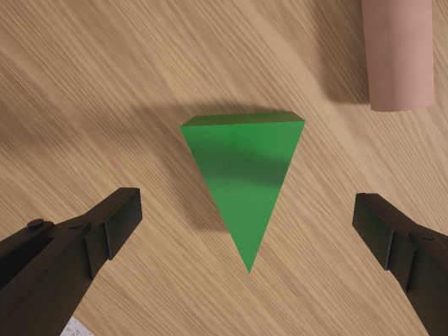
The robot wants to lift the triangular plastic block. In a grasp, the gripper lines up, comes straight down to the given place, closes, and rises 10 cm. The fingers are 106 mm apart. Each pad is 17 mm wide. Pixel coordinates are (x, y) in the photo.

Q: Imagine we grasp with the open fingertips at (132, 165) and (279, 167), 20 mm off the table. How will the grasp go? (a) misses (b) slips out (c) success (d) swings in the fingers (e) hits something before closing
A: e
